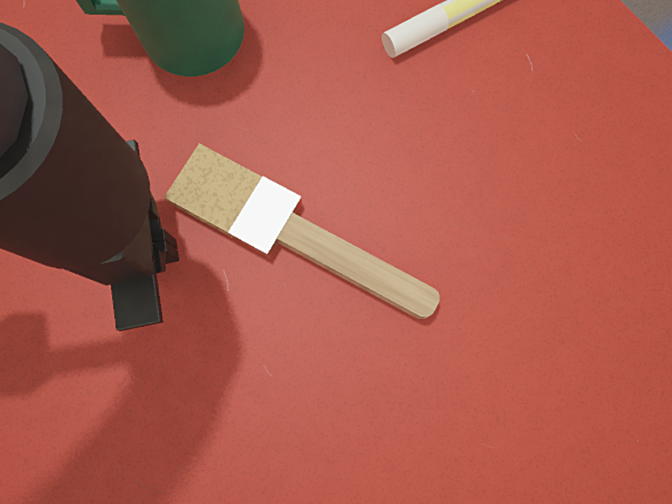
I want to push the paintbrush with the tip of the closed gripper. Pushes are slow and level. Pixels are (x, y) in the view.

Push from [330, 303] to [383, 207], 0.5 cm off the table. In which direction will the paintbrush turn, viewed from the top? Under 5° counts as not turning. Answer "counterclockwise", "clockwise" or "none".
counterclockwise
